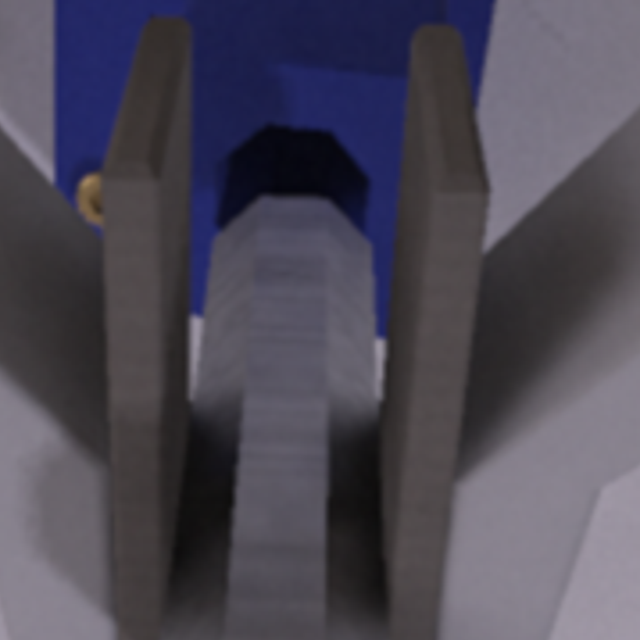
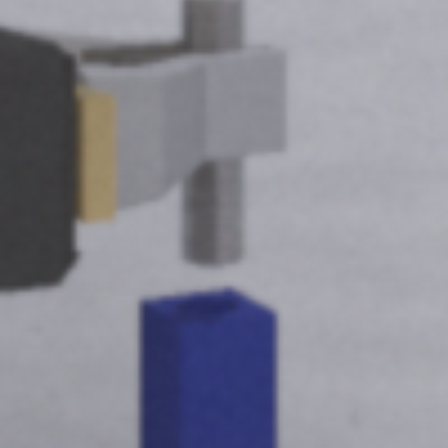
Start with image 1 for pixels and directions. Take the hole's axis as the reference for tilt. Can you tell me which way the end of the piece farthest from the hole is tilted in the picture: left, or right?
Right
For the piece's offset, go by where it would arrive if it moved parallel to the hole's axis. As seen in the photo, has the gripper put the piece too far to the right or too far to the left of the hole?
It has put it too far to the right.
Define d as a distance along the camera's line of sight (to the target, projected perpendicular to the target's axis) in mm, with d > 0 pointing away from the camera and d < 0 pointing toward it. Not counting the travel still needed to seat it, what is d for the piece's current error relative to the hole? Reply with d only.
1.2
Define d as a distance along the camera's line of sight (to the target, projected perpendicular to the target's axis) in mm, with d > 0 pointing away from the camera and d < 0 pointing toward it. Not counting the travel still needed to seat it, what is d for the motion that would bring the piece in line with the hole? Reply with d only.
-1.2
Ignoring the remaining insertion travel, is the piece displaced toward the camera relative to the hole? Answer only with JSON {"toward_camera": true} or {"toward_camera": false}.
{"toward_camera": false}
